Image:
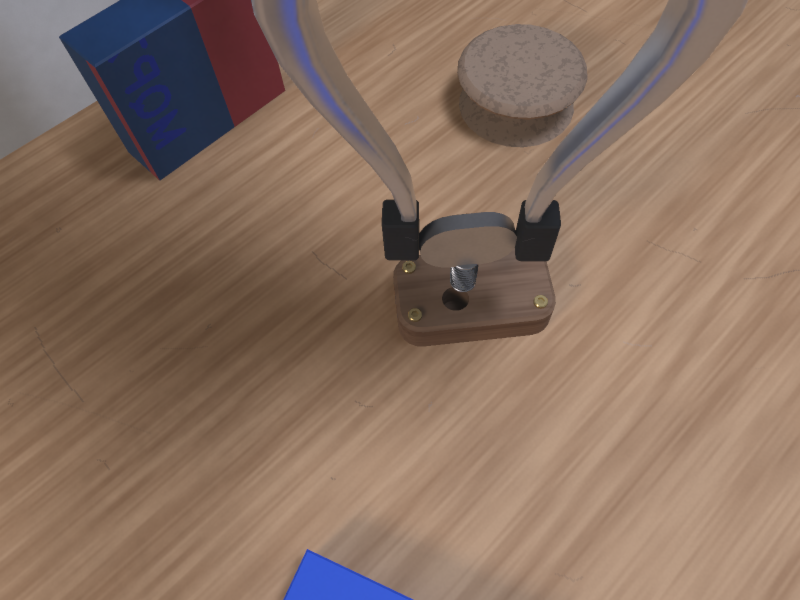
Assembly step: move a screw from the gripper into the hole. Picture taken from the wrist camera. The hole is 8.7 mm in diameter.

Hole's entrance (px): [455, 298]
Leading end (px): [462, 281]
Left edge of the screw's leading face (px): [450, 280]
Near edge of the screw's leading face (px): [461, 292]
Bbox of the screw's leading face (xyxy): [450, 270, 475, 292]
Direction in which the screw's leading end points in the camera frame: [0.03, 0.48, 0.88]
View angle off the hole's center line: 29 deg
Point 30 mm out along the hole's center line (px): [460, 246]
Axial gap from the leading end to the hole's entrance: 13 mm
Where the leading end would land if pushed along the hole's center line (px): [460, 302]
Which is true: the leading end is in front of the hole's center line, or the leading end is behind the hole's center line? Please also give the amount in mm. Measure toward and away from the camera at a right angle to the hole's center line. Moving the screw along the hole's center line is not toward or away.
1 mm in front
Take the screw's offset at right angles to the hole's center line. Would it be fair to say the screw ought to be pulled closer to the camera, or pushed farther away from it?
pushed
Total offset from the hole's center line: 2 mm
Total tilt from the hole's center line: 0 deg
